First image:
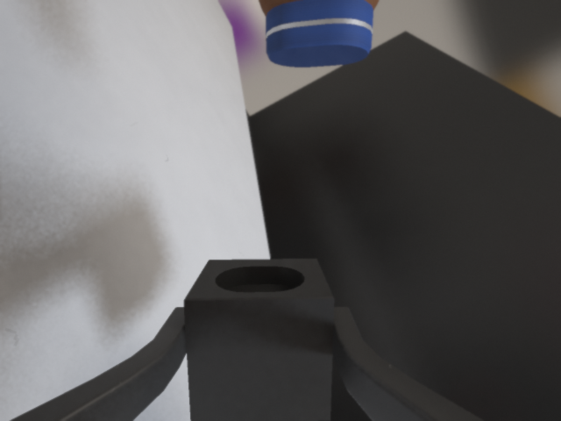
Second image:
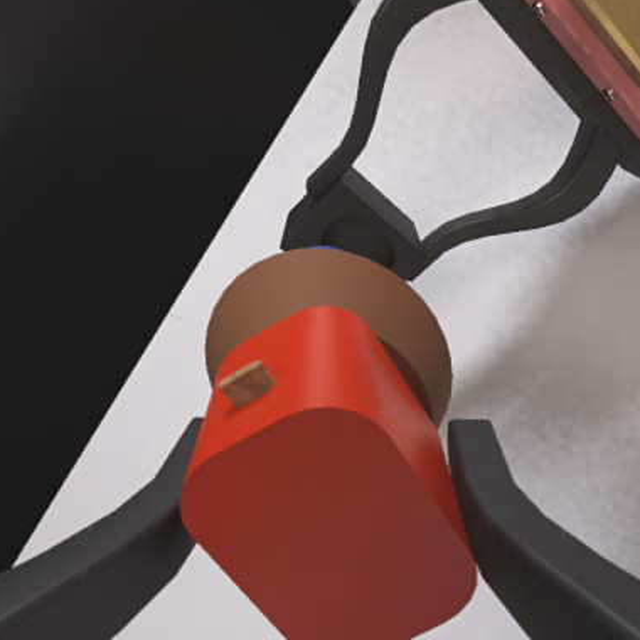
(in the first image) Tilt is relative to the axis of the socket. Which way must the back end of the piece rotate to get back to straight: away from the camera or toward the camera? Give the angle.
Away from the camera, 2°
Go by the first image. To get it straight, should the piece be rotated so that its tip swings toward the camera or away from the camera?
Toward the camera
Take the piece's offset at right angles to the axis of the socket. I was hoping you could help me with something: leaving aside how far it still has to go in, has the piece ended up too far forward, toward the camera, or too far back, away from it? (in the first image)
forward
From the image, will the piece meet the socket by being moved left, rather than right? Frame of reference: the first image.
Yes
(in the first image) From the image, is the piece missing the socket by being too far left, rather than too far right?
No
